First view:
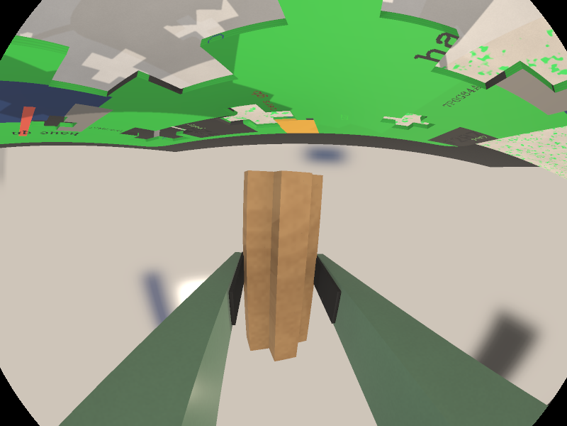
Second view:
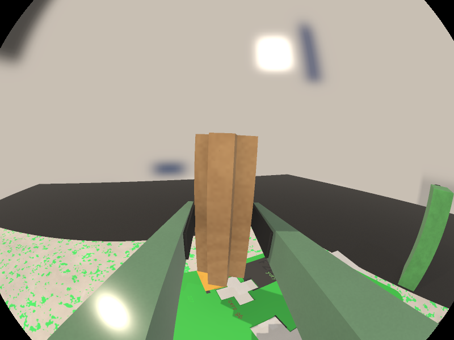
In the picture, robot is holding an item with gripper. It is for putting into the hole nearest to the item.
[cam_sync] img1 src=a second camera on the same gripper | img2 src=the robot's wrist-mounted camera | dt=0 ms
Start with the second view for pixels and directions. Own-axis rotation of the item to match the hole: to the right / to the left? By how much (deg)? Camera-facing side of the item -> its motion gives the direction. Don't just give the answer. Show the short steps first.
Across its tip, its midline runs from [199, 265] to [244, 272]
Matched to the hole, that would run from [199, 274] to [241, 264]
So it's rolled about 33° to the left
So: right, 33°

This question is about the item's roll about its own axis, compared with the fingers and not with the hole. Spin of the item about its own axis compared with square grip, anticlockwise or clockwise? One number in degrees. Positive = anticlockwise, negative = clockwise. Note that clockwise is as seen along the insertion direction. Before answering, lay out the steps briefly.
Across its tip, its midline runs from [199, 265] to [244, 272]
Square in the fingers, that would run from [198, 269] to [244, 268]
So it's rolled about 14° clockwise
So: -14

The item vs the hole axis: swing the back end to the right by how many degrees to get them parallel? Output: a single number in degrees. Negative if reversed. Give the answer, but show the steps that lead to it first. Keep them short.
Tip at [221, 269]
50 mm back along its center line: [224, 209]
If it were straight, that would be at [222, 208]
The difference has a component of 2.1 px to the right
At about 1.64 px/mm, that's 2.1 / 1.64 = 1.3 mm
Its back end leans asin(1.3 / 50) = 1° that way, so its tip points to the left
So: -1

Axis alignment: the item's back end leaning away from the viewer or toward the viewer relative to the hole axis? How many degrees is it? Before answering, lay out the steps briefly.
If it were straight, the item would be seen about 47° from end-on
It's seen about 46° from end-on
Its back end leans 47 - 46 = 1° toward the viewer, so its tip points away from the viewer
So: toward, 1°
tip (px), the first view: [283, 173]
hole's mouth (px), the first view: [255, 118]
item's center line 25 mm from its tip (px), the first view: [280, 227]
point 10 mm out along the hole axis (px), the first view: [254, 139]
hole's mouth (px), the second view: [237, 288]
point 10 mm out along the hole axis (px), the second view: [238, 280]
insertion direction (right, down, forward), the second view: [-0.02, 0.99, 0.13]
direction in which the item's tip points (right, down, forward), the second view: [-0.05, 0.99, 0.15]
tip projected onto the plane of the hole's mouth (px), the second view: [221, 290]
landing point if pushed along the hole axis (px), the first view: [285, 118]
